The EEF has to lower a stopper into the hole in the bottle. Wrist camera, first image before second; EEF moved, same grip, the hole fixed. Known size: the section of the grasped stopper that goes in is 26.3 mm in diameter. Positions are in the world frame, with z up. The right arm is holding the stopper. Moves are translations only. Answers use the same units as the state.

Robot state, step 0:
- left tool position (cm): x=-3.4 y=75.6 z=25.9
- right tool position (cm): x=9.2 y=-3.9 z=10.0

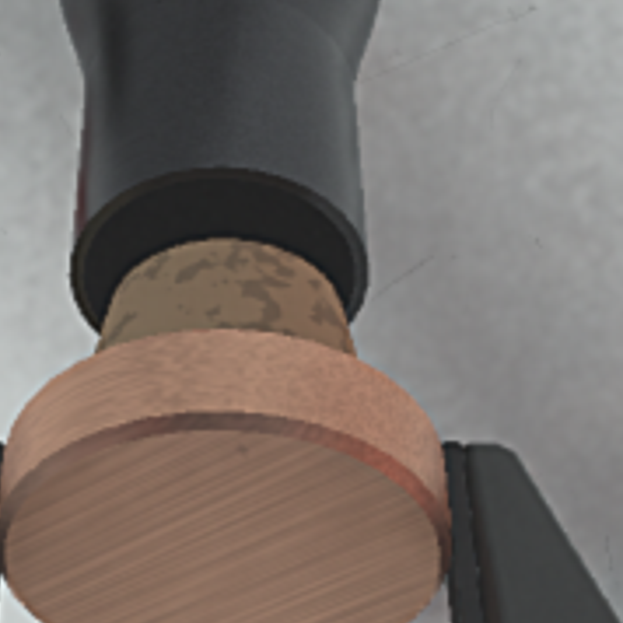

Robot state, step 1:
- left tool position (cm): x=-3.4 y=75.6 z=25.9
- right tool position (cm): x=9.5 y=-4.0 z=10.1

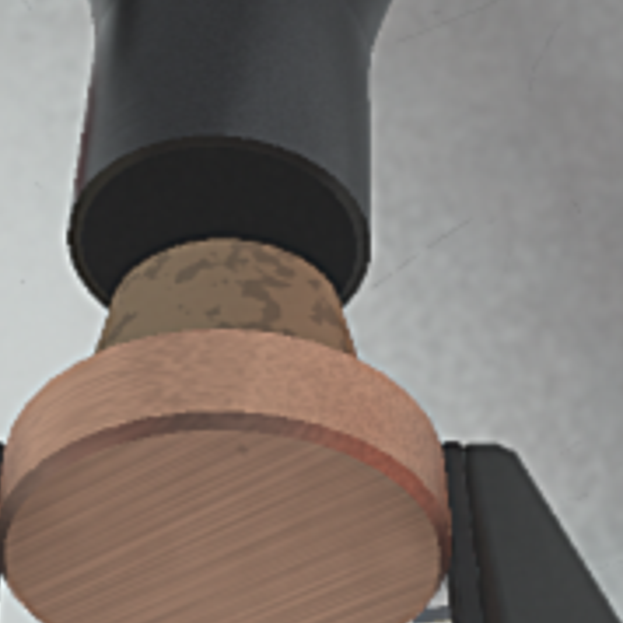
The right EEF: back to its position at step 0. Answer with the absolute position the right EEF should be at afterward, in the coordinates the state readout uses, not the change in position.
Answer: x=9.2 y=-3.9 z=10.0
